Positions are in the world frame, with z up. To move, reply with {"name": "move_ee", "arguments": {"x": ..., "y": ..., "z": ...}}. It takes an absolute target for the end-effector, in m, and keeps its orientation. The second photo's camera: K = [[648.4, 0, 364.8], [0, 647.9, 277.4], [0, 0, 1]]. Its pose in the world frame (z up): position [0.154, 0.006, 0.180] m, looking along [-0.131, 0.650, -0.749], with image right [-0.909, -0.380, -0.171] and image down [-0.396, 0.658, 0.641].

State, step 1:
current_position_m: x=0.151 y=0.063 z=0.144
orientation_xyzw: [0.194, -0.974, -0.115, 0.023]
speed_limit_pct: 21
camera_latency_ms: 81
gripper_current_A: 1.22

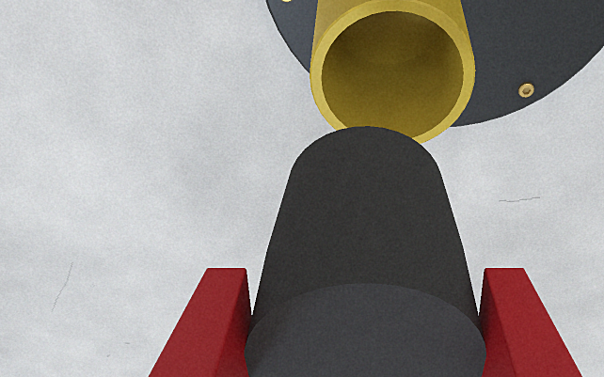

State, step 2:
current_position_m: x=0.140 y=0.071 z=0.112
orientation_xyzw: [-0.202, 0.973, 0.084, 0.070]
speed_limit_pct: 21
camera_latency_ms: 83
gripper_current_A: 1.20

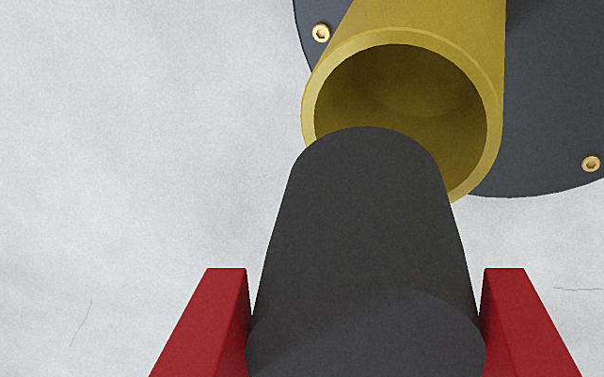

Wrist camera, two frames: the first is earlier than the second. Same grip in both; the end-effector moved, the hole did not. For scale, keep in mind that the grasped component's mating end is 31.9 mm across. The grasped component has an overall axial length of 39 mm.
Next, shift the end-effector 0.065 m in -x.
{"name": "move_ee", "arguments": {"x": 0.075, "y": 0.071, "z": 0.112}}
